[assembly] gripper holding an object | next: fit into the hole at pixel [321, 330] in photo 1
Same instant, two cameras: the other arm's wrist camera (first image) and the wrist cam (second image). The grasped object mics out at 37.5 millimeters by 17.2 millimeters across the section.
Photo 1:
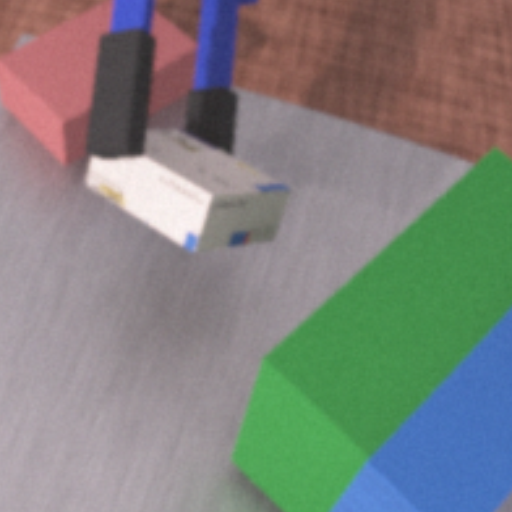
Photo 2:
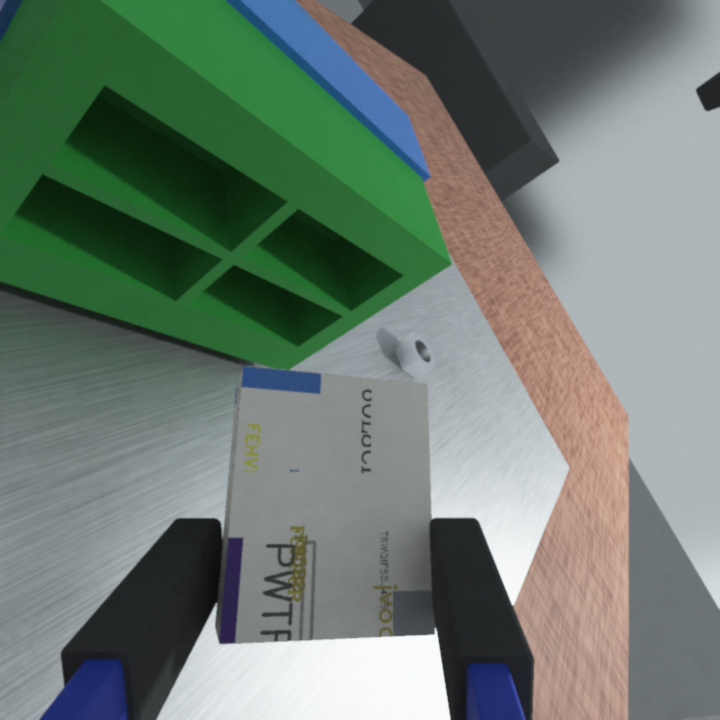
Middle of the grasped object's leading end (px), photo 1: [245, 219]
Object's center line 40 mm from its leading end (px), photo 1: [150, 164]
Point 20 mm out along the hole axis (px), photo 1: [268, 282]
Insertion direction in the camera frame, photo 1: [0.68, 0.68, -0.28]
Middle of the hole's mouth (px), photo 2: [328, 267]
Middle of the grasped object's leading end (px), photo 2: [329, 386]
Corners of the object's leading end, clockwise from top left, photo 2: [243, 365], [427, 383], [397, 402], [236, 388]
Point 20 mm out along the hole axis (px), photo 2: [342, 330]
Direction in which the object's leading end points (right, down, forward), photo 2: [0.01, -0.95, 0.32]
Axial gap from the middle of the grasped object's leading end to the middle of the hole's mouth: 38.4 mm
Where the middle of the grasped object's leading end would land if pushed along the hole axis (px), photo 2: [304, 249]
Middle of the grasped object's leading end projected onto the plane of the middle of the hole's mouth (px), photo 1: [345, 306]
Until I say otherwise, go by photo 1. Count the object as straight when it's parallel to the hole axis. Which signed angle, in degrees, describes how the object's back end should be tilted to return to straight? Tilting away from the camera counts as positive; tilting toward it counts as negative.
-13°
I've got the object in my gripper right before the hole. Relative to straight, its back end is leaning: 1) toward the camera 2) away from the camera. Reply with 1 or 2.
2
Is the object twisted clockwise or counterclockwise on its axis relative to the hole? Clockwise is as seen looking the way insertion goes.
Counterclockwise
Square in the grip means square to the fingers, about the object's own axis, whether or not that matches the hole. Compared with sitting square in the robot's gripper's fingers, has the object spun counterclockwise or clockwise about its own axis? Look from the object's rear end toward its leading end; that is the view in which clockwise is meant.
Clockwise
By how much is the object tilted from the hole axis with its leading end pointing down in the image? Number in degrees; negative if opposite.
-8
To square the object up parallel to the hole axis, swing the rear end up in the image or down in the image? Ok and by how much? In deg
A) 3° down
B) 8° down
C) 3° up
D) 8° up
D
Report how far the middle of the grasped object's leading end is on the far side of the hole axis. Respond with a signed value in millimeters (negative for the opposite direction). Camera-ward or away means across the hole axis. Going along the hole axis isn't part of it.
4.0
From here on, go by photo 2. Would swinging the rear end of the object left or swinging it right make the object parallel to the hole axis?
Right
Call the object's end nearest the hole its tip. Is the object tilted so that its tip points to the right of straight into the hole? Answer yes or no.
yes
